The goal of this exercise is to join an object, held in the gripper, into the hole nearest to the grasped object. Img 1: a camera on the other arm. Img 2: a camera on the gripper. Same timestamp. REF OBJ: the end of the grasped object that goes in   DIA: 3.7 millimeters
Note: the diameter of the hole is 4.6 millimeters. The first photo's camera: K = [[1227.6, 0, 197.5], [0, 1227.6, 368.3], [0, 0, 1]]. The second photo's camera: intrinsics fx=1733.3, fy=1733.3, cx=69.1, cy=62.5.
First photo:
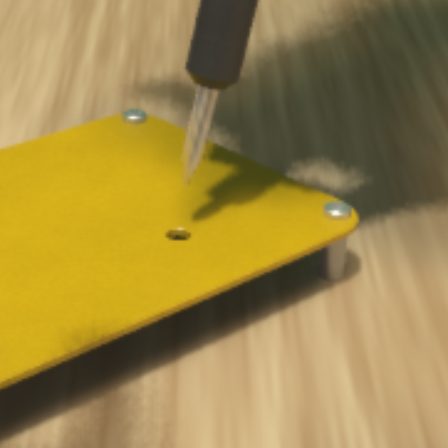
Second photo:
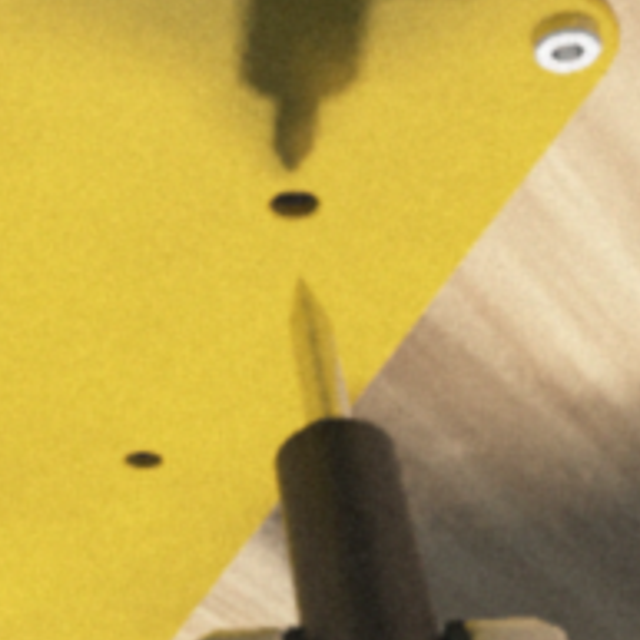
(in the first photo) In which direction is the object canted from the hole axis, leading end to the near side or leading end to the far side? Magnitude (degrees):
Near side, 11°
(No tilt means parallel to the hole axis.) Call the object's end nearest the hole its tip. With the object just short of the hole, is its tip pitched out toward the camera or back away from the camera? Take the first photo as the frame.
Out toward the camera
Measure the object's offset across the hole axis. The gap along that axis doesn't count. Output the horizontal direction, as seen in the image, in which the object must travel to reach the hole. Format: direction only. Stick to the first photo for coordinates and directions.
left
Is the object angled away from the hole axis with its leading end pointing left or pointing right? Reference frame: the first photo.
Left
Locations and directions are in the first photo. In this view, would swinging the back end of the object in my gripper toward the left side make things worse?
No
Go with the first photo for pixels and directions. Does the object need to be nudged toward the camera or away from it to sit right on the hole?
Toward it
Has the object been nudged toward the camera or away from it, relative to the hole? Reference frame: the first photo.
Away from it
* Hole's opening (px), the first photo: [178, 233]
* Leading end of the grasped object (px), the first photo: [185, 186]
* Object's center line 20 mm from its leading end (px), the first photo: [211, 76]
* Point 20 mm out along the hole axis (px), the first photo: [181, 130]
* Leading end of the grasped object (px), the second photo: [300, 278]
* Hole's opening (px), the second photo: [294, 206]
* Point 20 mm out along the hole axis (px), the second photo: [305, 405]
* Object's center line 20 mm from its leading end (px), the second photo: [335, 456]
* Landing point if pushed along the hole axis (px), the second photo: [295, 195]
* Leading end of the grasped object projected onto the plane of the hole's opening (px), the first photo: [184, 230]
